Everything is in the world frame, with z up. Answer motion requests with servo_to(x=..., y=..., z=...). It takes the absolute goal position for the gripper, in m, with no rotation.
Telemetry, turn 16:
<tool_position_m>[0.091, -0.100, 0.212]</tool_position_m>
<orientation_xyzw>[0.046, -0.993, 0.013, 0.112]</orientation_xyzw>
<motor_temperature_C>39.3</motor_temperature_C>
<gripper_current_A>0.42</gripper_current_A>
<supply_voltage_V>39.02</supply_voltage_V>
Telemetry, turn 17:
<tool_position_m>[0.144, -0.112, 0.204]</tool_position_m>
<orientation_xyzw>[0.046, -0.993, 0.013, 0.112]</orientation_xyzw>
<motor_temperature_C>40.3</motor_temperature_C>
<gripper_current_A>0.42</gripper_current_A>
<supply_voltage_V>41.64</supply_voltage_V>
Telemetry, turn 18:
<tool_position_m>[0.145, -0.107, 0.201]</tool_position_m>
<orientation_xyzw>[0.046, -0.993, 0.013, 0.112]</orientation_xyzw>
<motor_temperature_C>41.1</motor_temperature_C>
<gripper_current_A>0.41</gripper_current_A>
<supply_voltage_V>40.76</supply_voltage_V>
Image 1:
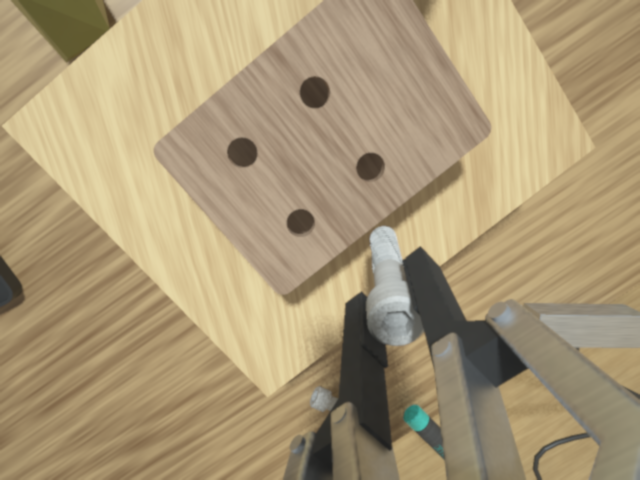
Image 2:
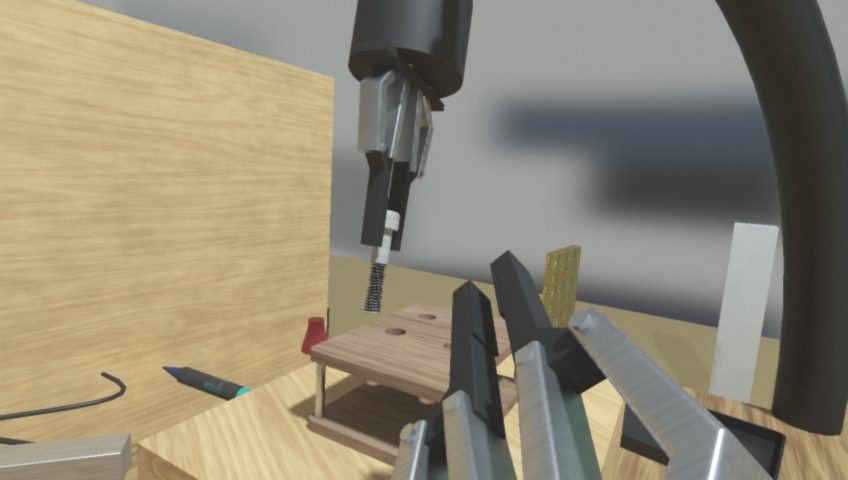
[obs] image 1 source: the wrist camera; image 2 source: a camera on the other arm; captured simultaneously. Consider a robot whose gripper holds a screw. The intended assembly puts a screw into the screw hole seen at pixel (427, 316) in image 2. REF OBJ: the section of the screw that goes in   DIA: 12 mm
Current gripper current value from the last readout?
0.41 A
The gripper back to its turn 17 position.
servo_to(x=0.144, y=-0.112, z=0.204)
